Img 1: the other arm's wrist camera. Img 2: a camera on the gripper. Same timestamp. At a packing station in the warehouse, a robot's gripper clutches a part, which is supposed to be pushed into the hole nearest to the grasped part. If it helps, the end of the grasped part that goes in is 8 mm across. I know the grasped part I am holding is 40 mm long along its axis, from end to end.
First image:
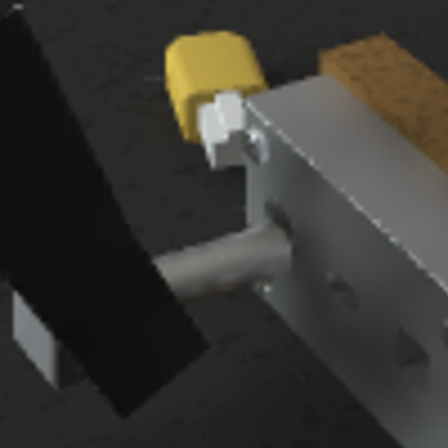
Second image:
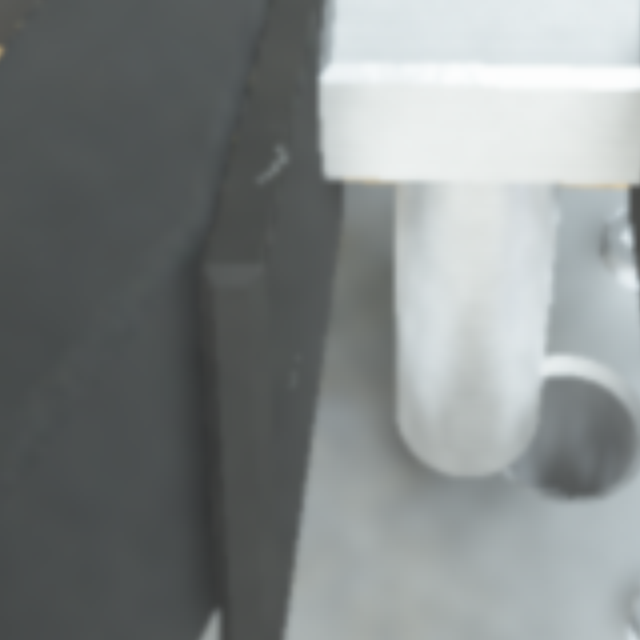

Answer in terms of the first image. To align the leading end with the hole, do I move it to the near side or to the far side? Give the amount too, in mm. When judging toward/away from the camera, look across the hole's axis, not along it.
5 mm to the far side

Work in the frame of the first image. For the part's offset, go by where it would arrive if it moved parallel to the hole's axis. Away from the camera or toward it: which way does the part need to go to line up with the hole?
away

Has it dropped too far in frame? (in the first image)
Yes

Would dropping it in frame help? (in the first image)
No

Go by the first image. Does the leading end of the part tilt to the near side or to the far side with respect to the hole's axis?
Far side

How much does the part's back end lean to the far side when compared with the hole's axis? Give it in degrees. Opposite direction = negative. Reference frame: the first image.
-4
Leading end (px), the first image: (278, 247)
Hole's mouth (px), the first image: (279, 227)
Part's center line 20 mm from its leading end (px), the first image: (160, 285)
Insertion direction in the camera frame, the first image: [0.81, -0.28, 0.51]
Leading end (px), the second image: (468, 411)
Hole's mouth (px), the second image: (567, 428)
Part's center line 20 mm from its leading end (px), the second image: (476, 214)
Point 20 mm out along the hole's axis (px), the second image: (602, 217)
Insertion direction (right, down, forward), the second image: [-0.06, 0.73, 0.68]
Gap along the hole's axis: 3 mm
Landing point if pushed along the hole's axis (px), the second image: (464, 444)
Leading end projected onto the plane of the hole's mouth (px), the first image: (298, 240)

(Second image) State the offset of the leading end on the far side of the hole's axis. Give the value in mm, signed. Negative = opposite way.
-2

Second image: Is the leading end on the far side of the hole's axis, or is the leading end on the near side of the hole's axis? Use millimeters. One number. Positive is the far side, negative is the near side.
-2
